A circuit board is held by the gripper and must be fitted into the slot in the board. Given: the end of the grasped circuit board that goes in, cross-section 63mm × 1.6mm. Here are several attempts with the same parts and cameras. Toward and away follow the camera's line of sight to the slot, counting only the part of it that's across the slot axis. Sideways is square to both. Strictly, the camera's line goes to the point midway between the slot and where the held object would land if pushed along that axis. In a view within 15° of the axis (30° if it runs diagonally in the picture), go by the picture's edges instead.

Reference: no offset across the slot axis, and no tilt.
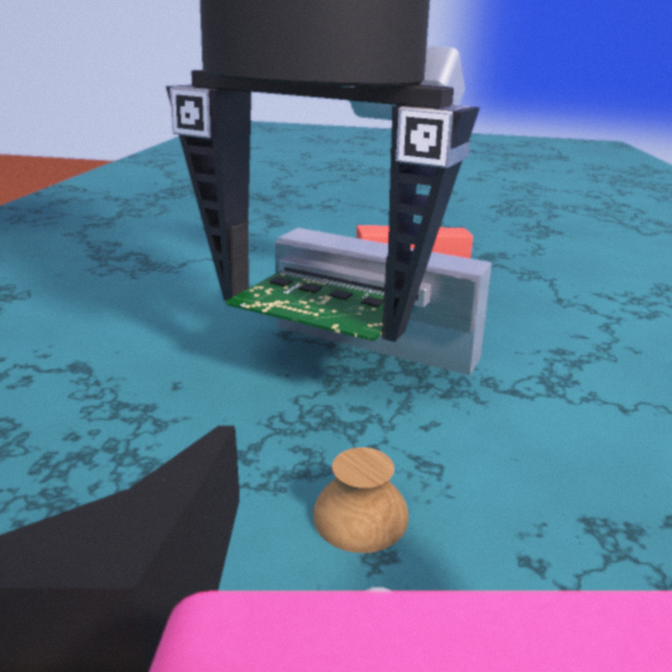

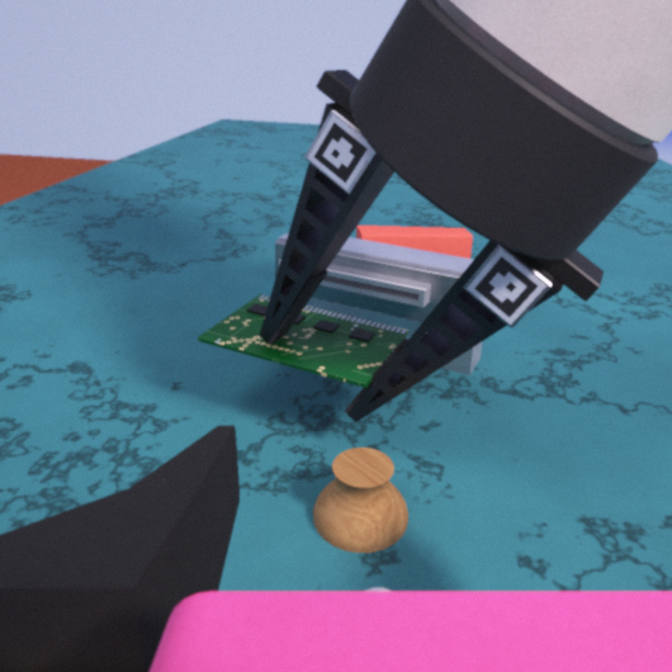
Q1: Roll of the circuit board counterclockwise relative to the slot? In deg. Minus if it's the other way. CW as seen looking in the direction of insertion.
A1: -1

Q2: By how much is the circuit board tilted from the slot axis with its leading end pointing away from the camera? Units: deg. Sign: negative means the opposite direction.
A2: 0

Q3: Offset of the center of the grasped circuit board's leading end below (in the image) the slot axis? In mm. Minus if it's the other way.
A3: 5.5

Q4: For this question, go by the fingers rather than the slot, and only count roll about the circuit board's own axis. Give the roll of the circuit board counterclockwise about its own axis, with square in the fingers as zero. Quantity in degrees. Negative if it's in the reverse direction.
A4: 30
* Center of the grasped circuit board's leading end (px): [330, 312]
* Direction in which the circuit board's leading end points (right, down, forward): [0.38, -0.31, 0.87]
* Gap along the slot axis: 29.2 mm

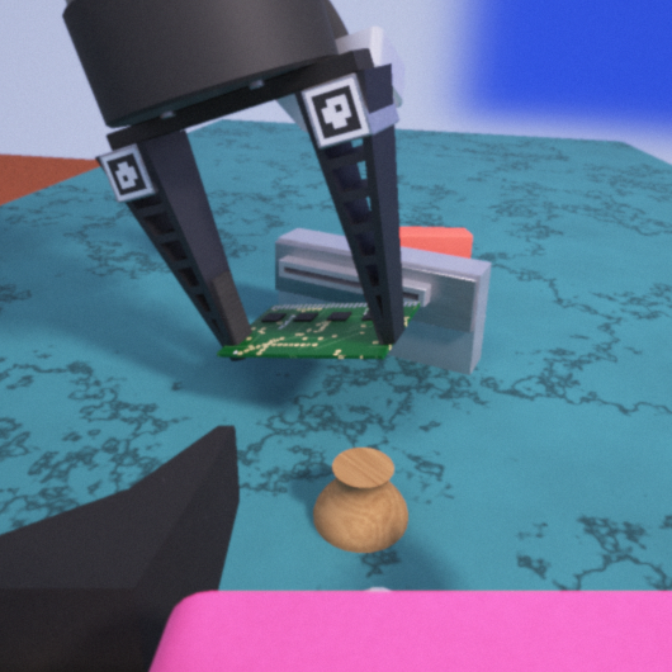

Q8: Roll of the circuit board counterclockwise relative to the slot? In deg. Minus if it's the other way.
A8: 13

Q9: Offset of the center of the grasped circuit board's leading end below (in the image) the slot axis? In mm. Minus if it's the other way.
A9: 6.0

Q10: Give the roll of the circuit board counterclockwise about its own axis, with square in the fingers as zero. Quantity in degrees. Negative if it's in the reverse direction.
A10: -6
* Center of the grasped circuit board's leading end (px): [343, 305]
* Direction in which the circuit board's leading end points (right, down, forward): [0.36, -0.34, 0.87]
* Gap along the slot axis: 25.3 mm

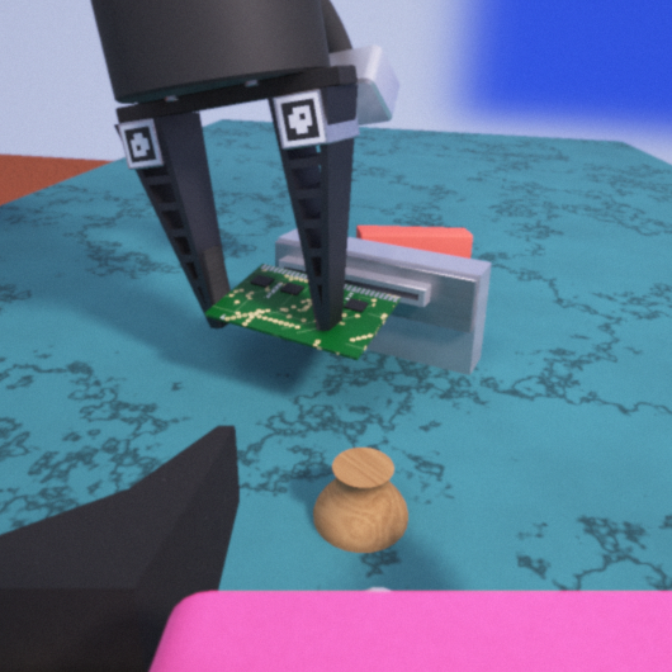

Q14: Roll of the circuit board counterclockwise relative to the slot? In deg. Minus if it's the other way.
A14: -2

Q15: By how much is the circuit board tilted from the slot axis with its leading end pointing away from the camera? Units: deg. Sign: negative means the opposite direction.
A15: -7

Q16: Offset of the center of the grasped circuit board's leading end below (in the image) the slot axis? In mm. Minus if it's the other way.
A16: -5.3

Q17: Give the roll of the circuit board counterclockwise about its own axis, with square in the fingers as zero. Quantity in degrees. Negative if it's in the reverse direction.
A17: -15
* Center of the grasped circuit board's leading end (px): [328, 281]
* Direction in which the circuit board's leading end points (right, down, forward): [0.40, -0.45, 0.80]
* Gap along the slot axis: 12.5 mm

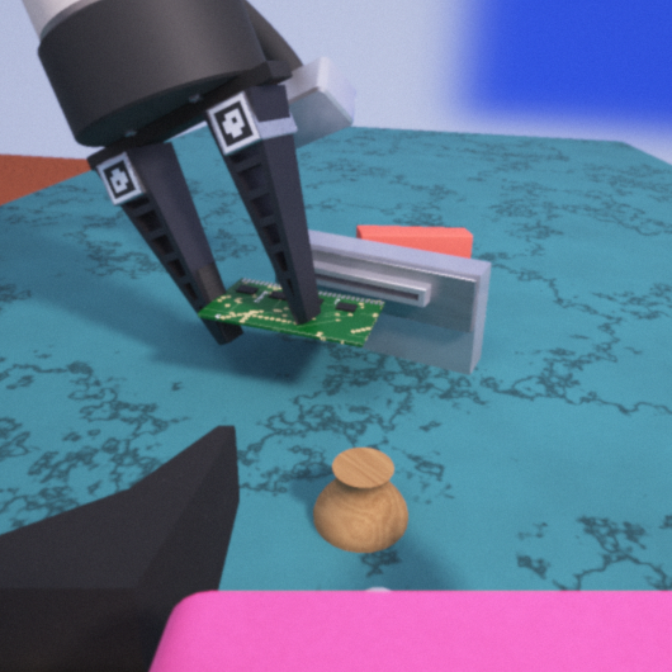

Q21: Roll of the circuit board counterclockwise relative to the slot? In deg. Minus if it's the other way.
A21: -2

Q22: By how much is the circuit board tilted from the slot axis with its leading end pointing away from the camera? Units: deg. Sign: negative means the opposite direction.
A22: 9

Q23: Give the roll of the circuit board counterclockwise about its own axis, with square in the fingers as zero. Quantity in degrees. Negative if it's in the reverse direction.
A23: -29
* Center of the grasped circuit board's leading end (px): [311, 291]
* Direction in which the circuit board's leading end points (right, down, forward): [0.22, -0.29, 0.93]
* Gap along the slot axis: 10.7 mm

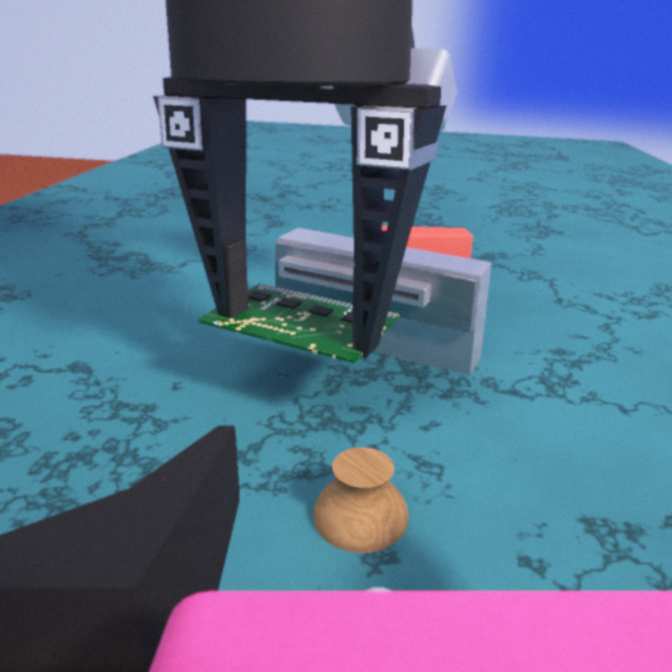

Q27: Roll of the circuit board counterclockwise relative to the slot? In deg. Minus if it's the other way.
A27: 0

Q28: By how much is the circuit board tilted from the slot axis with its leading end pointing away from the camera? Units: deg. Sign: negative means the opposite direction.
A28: 0

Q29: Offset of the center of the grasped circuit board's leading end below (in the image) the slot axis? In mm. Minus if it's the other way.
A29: 0.4

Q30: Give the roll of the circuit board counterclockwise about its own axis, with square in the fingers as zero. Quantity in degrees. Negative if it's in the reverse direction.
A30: -2
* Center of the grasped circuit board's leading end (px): [326, 299]
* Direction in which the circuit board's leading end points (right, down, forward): [0.41, -0.28, 0.87]
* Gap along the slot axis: 19.8 mm

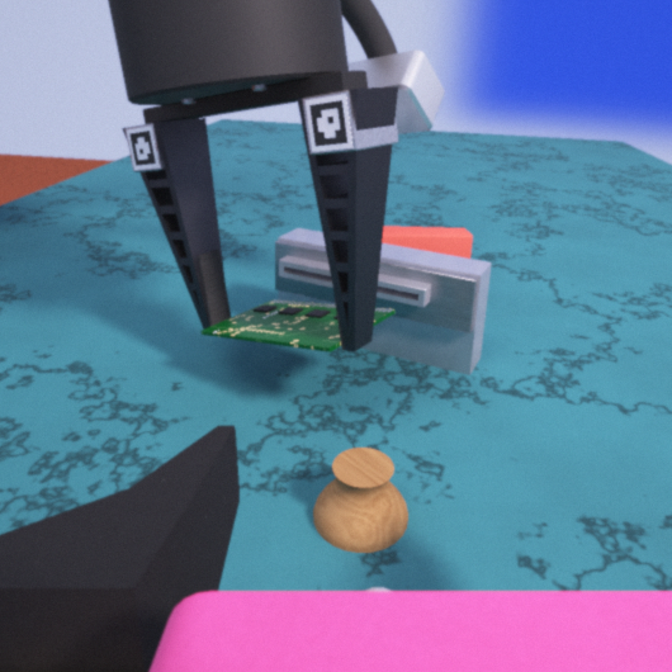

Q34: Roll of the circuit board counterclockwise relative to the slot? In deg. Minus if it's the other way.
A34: 12

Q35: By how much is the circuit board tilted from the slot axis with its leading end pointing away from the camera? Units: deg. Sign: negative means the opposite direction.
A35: -7

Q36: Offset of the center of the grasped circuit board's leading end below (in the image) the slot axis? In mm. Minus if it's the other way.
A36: 3.1

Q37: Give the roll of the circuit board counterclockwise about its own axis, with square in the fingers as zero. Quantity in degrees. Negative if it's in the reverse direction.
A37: 0
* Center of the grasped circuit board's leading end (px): [329, 305]
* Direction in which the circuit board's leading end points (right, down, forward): [0.56, -0.24, 0.79]
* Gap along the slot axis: 17.6 mm
